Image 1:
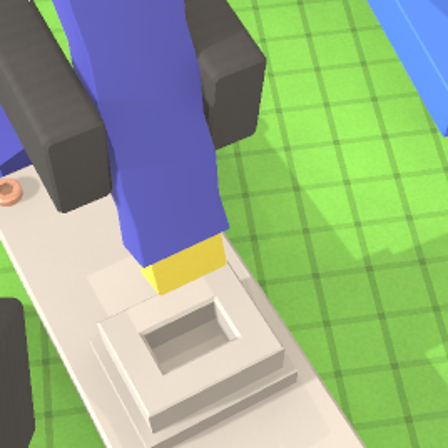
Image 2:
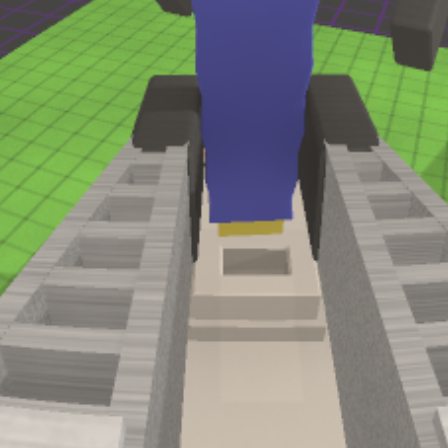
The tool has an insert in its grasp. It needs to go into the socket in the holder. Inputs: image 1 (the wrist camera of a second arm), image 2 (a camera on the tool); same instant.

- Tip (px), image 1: (184, 270)
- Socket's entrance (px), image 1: (189, 334)
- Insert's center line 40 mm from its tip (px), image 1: (130, 46)
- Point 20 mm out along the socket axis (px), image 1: (182, 278)
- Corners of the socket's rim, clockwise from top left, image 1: (143, 333), (214, 299), (236, 335), (164, 371)
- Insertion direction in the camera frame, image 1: [0.01, 0.47, 0.88]
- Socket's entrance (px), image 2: (255, 259)
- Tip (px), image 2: (249, 221)
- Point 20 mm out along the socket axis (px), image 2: (260, 189)
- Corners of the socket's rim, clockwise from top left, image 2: (223, 246), (286, 247), (289, 273), (222, 273)
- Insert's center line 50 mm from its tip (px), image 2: (252, 44)
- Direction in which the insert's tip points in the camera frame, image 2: [0.01, 0.66, 0.75]
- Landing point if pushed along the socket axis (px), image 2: (246, 272)
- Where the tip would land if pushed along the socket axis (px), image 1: (189, 312)

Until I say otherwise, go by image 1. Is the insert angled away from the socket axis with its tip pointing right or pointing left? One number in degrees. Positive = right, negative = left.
5

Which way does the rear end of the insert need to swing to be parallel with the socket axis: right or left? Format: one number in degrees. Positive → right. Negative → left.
5

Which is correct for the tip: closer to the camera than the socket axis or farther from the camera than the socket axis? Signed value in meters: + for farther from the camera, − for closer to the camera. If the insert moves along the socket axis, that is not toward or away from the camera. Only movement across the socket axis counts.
0.0044

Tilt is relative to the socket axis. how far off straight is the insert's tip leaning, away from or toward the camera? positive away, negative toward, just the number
-20°

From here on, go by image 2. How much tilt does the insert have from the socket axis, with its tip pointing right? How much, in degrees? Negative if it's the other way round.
1
